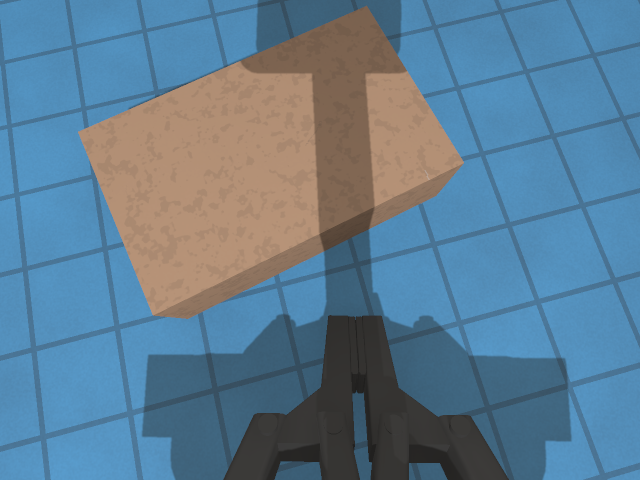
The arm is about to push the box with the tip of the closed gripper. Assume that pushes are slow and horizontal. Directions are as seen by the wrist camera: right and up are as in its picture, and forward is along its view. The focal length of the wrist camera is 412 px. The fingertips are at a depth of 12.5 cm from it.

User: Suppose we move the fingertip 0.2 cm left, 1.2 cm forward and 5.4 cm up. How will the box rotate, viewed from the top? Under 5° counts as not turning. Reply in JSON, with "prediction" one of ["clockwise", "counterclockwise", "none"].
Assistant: {"prediction": "counterclockwise"}
